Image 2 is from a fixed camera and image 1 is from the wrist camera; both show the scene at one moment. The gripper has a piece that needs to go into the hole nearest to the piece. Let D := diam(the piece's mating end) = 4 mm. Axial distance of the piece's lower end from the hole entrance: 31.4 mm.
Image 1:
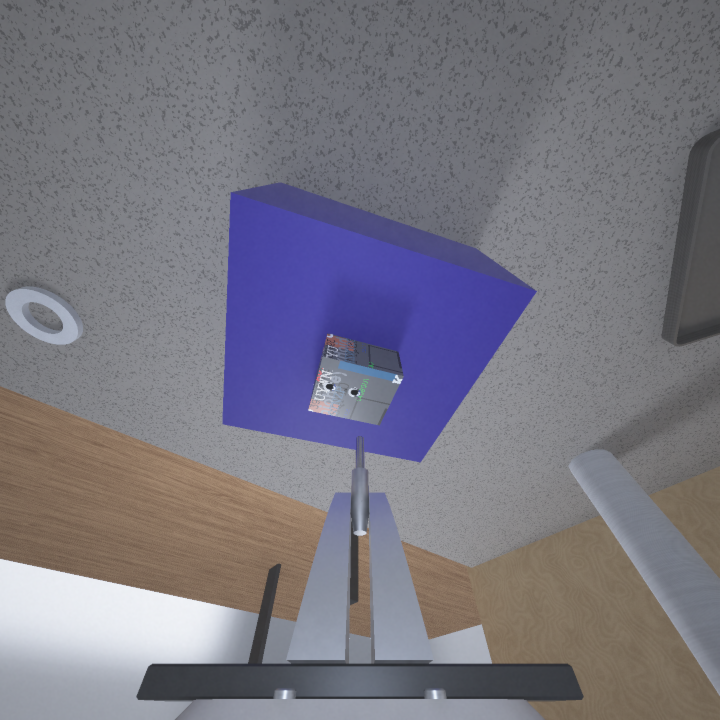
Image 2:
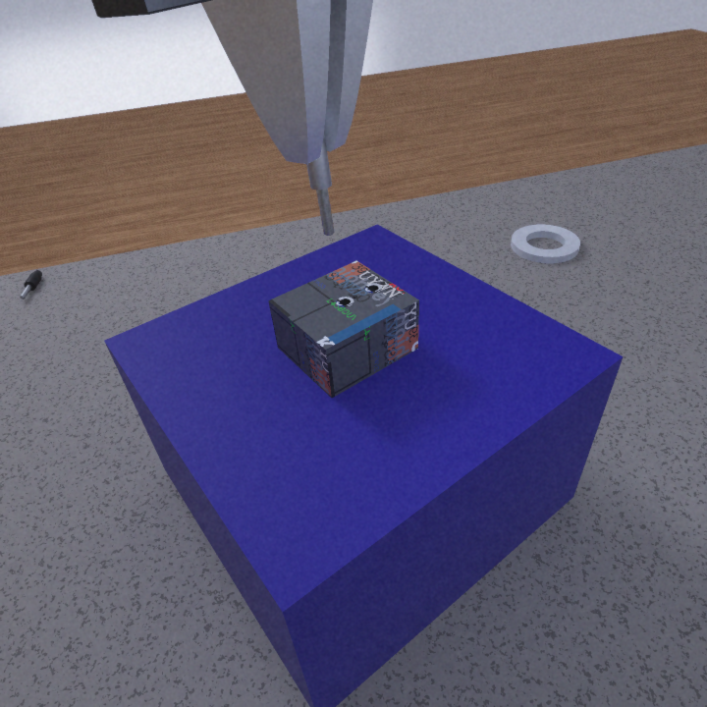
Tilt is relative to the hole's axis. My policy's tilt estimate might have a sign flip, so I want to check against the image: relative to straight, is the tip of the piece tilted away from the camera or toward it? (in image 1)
The tip is tilted toward the camera.
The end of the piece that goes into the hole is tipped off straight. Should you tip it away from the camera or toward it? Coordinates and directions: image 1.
away
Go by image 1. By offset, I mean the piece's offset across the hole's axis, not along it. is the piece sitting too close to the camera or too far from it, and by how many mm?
too far from the camera, 1.9 mm
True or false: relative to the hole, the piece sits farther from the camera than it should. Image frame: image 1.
True
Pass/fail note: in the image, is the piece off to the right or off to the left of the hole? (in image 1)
Off to the right
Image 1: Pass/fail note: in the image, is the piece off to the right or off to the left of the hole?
Off to the right
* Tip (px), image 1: (359, 437)
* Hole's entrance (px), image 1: (354, 392)
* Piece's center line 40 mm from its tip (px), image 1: (359, 526)
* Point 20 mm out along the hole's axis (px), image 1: (353, 417)
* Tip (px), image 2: (329, 233)
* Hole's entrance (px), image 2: (344, 301)
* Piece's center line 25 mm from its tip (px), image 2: (317, 165)
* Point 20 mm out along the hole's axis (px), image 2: (341, 258)
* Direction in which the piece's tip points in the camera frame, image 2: [0.12, 0.78, 0.61]
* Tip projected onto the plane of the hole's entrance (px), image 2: (336, 304)
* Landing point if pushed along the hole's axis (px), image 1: (359, 394)
